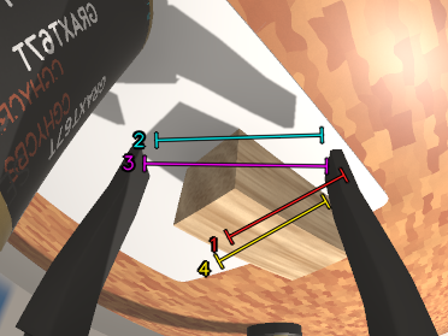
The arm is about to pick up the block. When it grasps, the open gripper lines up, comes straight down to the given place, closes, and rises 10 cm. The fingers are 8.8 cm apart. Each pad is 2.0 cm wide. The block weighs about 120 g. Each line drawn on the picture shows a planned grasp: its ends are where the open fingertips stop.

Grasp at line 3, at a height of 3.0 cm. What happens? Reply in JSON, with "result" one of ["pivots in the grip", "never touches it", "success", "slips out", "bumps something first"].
{"result": "slips out"}
